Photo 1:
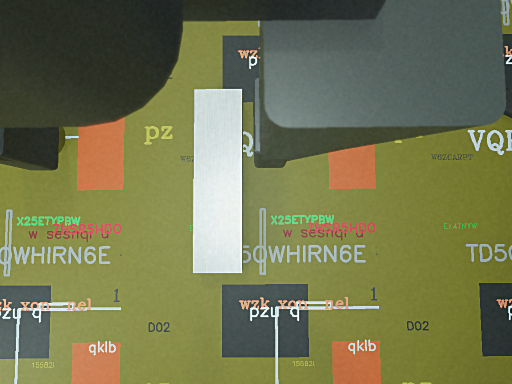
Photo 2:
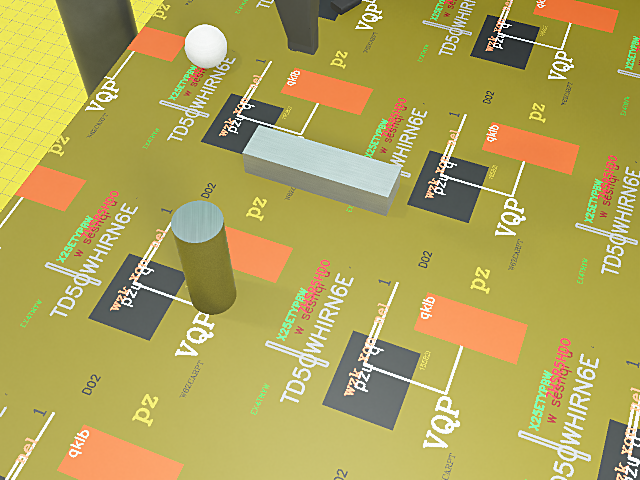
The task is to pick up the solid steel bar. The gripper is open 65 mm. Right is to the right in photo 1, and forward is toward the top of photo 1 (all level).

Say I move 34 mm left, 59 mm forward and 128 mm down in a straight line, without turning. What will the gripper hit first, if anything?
Nothing
